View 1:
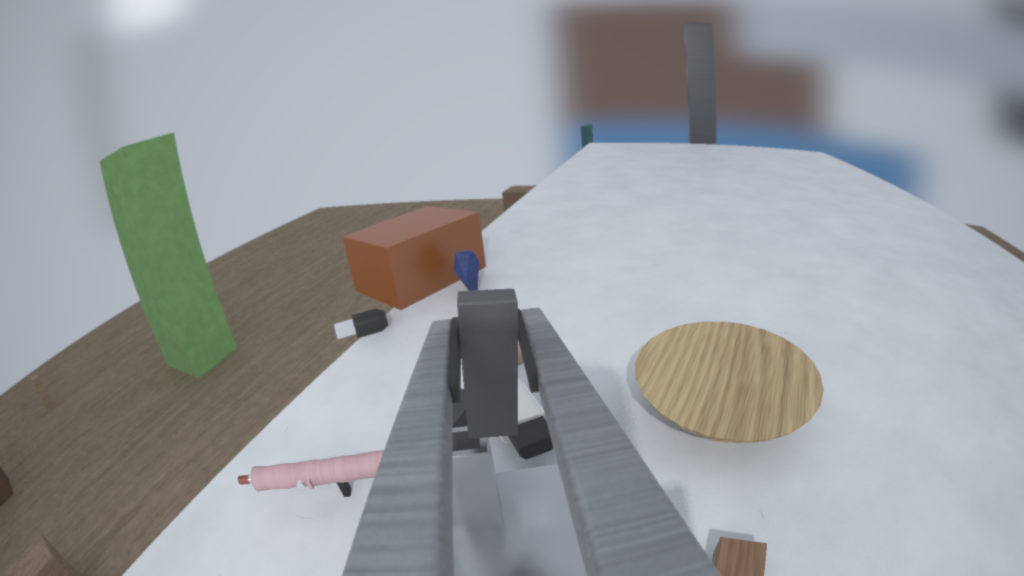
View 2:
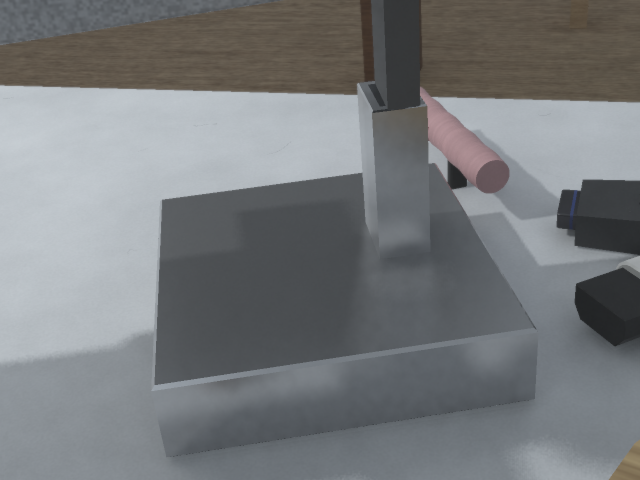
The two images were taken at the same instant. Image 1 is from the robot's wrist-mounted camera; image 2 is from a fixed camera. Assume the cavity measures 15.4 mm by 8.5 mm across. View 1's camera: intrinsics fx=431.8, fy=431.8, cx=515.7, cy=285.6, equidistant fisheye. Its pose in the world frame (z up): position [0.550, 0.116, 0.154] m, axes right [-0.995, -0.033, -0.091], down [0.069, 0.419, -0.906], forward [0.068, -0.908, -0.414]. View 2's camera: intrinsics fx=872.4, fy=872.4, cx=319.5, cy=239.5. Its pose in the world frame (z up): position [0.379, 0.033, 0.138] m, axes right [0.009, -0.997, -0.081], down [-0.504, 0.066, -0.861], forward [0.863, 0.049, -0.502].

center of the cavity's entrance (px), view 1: (454, 441)
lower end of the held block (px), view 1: (492, 429)
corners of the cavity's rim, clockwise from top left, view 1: (430, 434), (479, 429), (480, 448), (429, 453)
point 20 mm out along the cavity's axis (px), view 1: (442, 390)
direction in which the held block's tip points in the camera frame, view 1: [0.00, 0.91, 0.42]
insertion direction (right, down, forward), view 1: [0.09, 0.91, 0.41]
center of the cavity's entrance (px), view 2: (390, 93)
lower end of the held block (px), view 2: (397, 95)
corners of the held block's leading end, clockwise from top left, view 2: (377, 85), (404, 81), (417, 106), (389, 110)
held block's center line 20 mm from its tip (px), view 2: (394, 11)
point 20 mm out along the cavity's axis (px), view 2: (387, 11)
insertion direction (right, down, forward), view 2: [0.08, 0.86, 0.50]
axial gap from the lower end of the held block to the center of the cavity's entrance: 3.9 mm
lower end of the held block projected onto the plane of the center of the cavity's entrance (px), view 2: (397, 111)
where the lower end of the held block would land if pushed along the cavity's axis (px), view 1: (494, 438)
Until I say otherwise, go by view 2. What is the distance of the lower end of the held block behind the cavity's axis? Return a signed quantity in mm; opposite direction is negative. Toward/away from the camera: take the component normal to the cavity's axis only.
-12.0
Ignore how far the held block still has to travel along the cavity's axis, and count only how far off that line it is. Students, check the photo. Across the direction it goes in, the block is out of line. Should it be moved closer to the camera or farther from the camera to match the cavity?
Farther
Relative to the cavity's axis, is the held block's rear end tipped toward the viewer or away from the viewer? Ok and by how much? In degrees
toward, 5°
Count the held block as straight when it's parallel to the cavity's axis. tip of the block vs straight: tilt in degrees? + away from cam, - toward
+5°
